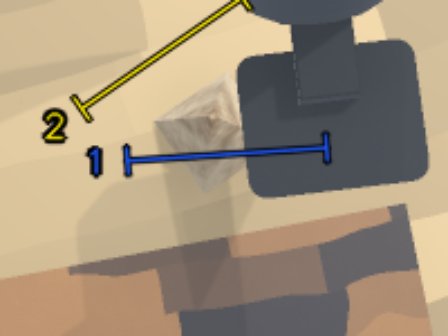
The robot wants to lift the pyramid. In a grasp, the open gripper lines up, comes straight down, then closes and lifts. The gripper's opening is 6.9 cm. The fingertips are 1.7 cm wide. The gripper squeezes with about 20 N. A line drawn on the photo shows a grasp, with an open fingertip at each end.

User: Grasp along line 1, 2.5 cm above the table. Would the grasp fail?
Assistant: Yes
